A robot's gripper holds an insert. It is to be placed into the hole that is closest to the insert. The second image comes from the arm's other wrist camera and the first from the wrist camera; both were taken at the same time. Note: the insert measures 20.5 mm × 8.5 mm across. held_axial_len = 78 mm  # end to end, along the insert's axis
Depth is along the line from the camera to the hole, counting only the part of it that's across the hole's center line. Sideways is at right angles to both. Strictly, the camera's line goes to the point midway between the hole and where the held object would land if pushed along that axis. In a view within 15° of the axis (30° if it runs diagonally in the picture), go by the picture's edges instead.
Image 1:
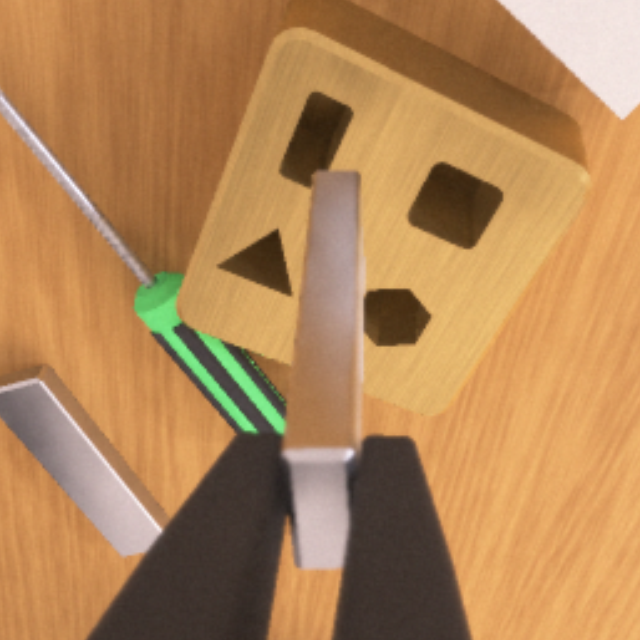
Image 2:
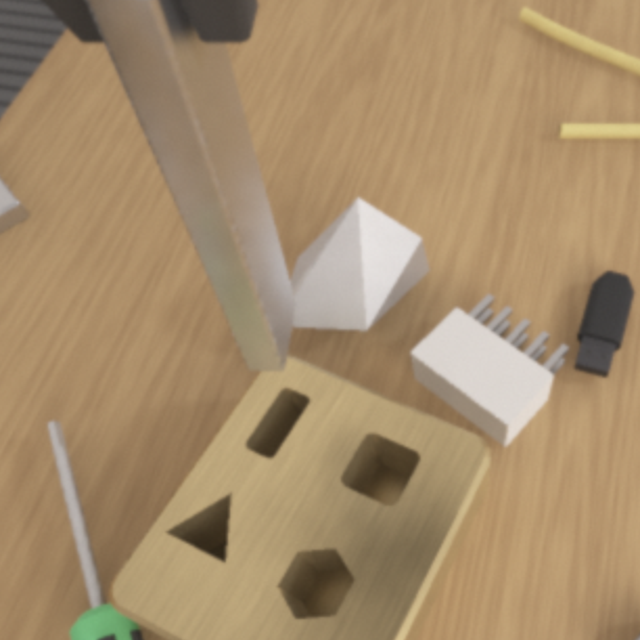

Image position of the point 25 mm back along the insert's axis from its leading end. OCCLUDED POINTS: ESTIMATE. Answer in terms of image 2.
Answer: [246, 260]

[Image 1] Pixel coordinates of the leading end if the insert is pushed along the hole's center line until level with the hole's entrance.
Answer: [358, 128]

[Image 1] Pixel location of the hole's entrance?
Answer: [315, 142]

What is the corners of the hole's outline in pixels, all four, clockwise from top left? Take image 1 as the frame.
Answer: [311, 88], [356, 109], [318, 192], [276, 173]

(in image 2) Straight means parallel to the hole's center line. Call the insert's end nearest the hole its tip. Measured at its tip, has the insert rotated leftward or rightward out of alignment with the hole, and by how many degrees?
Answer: Leftward, 5°

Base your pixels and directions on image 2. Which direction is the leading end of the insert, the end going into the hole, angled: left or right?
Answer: left

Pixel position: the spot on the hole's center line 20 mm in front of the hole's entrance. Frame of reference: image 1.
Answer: [303, 187]

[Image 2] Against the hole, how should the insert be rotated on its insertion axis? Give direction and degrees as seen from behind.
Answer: Clockwise 25°

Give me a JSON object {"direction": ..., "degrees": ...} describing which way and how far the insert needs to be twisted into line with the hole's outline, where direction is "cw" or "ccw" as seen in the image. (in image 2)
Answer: {"direction": "cw", "degrees": 25}

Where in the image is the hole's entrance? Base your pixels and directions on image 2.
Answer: [278, 422]

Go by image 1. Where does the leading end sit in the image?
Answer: [339, 220]

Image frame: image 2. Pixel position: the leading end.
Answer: [273, 337]

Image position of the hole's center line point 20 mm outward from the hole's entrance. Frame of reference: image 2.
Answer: [256, 388]

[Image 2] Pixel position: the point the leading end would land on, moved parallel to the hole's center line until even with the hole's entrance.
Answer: [311, 411]

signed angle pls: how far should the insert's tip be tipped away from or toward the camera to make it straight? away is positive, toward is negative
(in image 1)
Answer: -4°

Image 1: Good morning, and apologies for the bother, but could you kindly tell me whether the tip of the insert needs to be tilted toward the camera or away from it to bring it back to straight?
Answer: Toward

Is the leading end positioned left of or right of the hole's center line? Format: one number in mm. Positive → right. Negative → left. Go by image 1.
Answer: +8.1

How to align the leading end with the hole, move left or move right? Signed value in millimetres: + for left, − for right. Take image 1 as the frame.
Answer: +8.1
